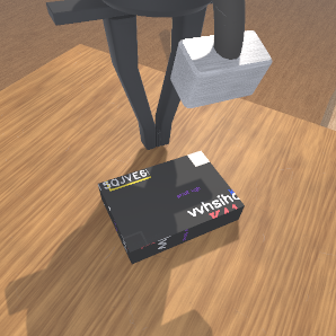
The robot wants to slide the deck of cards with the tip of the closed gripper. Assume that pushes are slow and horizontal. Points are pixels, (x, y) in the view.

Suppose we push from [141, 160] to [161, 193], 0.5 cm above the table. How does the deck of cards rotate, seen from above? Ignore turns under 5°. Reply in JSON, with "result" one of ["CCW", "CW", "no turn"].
{"result": "no turn"}
